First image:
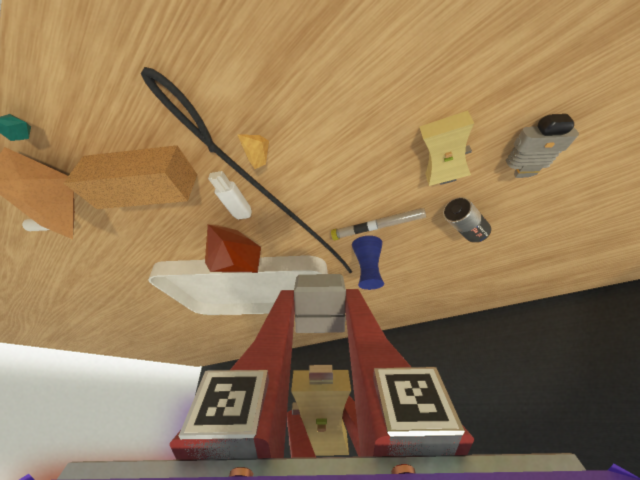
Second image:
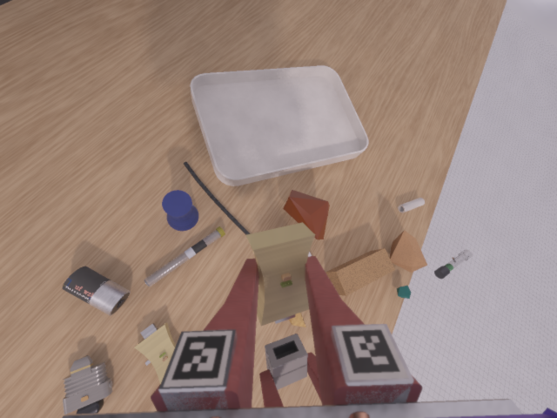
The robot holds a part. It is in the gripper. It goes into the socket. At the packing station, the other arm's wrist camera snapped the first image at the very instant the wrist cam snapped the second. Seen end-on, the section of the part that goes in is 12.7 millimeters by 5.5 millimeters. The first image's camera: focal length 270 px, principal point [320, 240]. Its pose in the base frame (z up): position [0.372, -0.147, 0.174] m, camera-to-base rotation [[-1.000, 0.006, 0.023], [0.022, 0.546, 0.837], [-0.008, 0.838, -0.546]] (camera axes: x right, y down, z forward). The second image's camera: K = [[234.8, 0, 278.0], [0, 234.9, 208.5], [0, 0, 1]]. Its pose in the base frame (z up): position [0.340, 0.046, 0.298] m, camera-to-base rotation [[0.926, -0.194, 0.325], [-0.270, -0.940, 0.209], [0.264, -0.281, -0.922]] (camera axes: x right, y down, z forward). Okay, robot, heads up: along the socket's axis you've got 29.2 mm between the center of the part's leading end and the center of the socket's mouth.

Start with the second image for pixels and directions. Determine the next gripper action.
It's lined up and straight, so push it straight in.
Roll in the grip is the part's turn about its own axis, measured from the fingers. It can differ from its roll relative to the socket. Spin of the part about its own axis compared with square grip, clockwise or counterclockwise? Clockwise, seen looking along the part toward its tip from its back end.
counterclockwise
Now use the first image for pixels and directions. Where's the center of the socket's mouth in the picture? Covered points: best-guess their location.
[320, 322]
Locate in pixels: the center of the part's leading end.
[320, 368]
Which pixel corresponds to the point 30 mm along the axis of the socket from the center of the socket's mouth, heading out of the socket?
[320, 370]
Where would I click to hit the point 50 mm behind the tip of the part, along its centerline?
[321, 435]
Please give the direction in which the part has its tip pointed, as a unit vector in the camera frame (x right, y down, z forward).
[-0.01, -0.95, -0.31]
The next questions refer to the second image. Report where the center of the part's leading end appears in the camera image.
[284, 317]
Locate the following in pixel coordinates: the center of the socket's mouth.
[285, 349]
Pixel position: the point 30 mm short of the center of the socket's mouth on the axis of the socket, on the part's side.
[283, 316]
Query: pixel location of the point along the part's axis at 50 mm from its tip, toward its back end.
[280, 245]
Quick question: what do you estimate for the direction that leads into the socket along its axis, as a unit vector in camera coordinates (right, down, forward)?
[0.05, 0.91, 0.41]
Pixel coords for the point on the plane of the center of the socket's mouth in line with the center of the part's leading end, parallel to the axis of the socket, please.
[285, 349]
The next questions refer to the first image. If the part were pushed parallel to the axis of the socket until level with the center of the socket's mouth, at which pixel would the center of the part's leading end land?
[320, 322]
